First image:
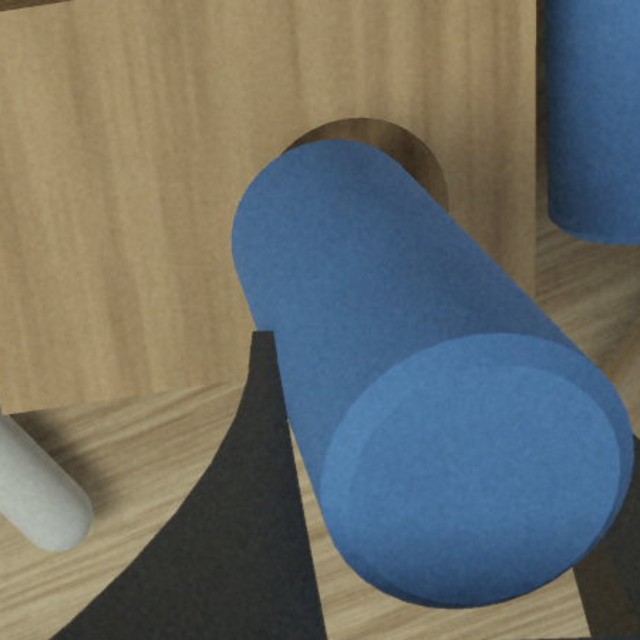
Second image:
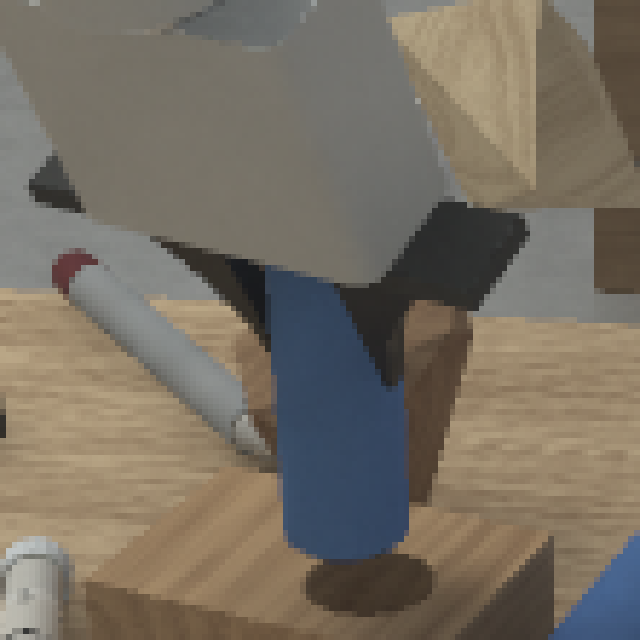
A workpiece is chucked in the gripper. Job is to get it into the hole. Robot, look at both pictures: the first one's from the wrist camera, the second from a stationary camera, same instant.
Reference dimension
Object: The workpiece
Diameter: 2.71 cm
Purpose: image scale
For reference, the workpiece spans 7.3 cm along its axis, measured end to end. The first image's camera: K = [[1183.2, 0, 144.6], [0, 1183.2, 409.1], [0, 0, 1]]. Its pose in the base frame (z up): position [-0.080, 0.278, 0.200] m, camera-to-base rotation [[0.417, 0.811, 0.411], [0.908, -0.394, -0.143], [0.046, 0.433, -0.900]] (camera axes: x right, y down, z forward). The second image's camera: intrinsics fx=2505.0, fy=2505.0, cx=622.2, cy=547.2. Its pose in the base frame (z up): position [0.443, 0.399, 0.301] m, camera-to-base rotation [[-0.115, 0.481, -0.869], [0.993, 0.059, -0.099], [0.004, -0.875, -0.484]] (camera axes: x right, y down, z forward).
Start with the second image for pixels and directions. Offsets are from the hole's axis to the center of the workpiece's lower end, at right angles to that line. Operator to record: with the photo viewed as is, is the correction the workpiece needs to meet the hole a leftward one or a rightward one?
Rightward

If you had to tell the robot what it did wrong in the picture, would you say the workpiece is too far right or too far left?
I'd say it's too far left.

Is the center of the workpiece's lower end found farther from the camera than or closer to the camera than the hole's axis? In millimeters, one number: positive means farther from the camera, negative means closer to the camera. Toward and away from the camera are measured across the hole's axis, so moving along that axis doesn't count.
3.9

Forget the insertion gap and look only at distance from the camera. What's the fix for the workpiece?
Move it toward the camera.

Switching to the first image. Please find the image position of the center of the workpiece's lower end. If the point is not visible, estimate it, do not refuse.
(325, 232)

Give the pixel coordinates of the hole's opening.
(351, 215)

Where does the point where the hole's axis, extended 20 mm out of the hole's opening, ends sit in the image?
(382, 258)

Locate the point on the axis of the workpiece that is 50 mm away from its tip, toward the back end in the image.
(414, 378)

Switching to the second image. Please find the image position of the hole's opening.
(369, 582)

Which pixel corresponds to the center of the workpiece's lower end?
(347, 536)

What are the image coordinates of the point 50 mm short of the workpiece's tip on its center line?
(335, 323)

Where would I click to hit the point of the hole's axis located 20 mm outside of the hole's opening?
(365, 500)

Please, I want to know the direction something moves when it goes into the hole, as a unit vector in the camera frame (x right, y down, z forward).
[0.00, 0.87, 0.48]

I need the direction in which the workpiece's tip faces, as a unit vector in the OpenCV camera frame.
[0.00, 0.87, 0.48]

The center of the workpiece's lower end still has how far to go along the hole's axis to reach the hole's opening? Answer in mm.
9.5 mm

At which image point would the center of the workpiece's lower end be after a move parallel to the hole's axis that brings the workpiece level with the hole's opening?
(349, 574)

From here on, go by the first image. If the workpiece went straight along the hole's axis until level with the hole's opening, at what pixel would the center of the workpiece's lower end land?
(313, 213)

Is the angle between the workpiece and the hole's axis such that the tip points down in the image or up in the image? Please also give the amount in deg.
0°
